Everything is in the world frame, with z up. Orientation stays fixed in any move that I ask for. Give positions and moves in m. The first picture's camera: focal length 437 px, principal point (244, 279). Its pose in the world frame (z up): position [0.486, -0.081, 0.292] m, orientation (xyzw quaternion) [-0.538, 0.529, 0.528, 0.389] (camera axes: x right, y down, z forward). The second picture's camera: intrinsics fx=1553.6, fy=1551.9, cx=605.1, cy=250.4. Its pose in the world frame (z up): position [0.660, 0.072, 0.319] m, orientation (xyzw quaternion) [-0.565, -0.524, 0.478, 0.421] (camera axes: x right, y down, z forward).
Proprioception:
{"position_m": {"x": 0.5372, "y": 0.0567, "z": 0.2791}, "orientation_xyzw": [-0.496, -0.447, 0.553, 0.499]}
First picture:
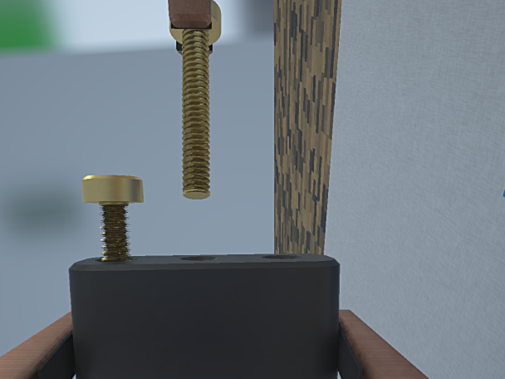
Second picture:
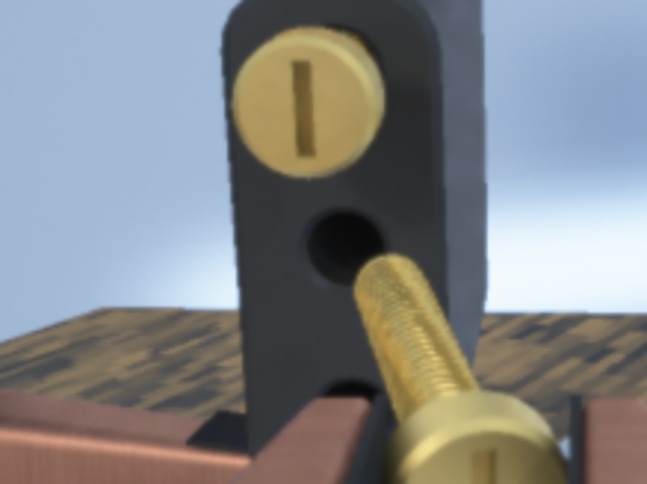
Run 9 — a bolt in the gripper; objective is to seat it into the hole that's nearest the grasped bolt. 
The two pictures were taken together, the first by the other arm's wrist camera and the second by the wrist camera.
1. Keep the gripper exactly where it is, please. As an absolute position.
{"x": 0.5372, "y": 0.0567, "z": 0.2791}
